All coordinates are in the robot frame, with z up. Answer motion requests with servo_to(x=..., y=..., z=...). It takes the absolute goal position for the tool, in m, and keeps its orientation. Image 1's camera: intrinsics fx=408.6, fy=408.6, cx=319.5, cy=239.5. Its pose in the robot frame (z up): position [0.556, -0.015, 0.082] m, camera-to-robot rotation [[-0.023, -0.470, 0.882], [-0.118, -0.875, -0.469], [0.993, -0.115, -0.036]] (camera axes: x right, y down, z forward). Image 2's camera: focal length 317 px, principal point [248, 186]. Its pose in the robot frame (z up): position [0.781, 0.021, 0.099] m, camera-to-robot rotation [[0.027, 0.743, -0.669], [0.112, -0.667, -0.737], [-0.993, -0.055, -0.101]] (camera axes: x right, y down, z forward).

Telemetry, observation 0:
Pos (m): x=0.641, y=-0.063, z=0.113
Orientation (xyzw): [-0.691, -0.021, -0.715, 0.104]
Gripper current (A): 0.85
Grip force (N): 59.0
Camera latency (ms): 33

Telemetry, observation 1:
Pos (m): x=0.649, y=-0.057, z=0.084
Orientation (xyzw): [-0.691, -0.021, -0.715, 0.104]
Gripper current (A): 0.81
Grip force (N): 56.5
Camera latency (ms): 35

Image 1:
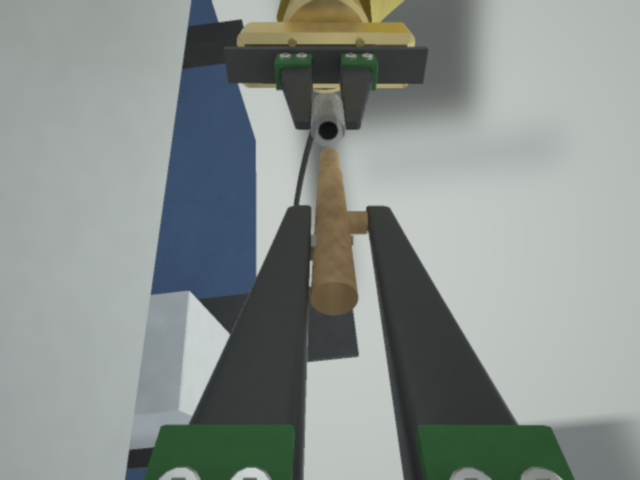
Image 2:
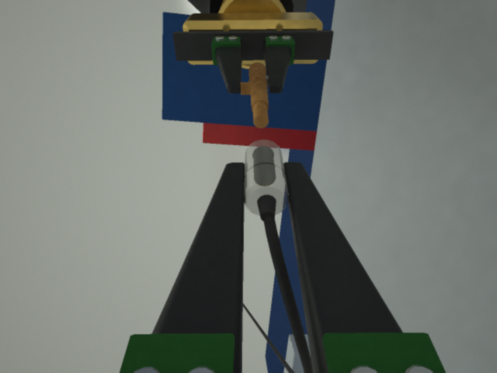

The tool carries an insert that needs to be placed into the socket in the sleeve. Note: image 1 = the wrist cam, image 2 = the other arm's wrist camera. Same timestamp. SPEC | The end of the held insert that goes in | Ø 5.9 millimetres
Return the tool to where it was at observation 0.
servo_to(x=0.641, y=-0.063, z=0.113)
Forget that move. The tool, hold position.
servo_to(x=0.649, y=-0.057, z=0.084)
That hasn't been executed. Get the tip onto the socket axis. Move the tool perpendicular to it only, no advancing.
servo_to(x=0.649, y=-0.058, z=0.084)
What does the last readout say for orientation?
[-0.691, -0.021, -0.715, 0.104]
